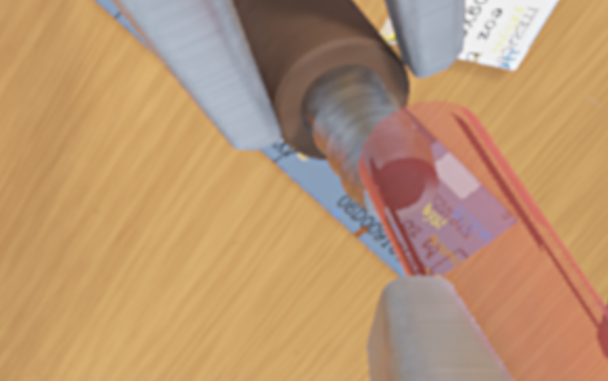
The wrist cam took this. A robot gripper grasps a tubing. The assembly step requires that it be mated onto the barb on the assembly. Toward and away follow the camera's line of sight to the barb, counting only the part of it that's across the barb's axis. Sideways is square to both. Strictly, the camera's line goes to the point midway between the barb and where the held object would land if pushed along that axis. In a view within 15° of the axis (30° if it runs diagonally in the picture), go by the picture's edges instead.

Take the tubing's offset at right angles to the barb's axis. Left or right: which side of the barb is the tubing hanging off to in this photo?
right

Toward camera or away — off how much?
3.0 mm toward the camera.

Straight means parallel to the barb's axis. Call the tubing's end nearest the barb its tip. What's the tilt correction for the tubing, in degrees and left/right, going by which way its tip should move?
3° left

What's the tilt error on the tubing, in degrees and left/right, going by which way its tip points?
3° right
